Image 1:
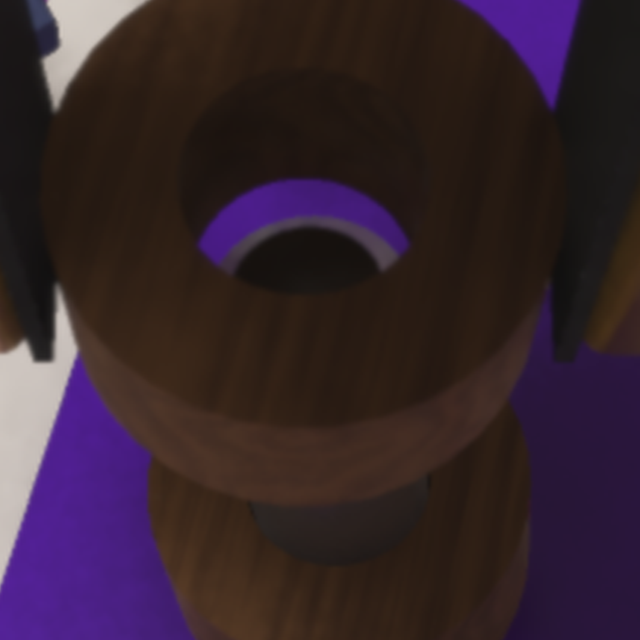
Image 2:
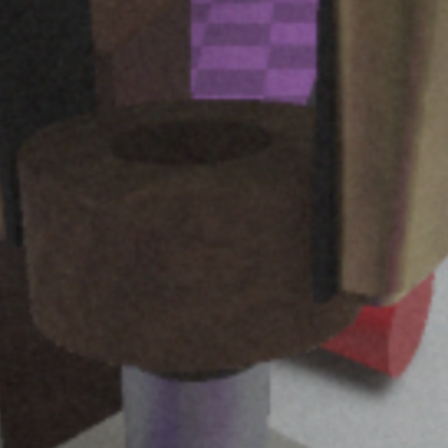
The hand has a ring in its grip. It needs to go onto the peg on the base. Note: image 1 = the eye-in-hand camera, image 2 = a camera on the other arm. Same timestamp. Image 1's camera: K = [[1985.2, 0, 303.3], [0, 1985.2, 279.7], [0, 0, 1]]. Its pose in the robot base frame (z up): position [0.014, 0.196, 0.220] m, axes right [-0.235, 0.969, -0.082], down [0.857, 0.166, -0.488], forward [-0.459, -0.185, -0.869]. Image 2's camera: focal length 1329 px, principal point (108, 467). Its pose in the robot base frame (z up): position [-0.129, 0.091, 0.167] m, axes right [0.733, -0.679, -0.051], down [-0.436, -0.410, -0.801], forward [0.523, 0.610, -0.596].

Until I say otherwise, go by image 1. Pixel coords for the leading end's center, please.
(303, 281)
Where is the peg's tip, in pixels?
(306, 293)
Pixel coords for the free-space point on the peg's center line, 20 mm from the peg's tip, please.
(279, 134)
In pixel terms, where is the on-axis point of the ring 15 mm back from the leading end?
(303, 184)
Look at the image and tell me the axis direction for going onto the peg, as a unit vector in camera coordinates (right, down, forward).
[0.08, 0.49, 0.87]
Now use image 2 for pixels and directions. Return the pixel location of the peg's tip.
(194, 323)
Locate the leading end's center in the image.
(196, 302)
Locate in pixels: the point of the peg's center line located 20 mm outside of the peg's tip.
(192, 129)
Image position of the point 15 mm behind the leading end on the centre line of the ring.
(191, 150)
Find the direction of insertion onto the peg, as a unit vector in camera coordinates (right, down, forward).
[0.05, 0.80, 0.60]
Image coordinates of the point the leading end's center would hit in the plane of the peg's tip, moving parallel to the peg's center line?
(196, 322)
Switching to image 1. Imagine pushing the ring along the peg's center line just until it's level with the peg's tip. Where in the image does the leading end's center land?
(306, 296)
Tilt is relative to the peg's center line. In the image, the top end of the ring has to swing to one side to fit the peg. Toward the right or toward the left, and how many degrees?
Toward the left, 4°
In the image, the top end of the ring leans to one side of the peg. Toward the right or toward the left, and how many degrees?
Toward the right, 4°
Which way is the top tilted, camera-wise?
Toward the camera.
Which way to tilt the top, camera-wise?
Away from the camera.
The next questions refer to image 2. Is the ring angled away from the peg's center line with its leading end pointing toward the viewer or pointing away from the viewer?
toward
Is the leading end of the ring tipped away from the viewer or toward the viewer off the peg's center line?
toward
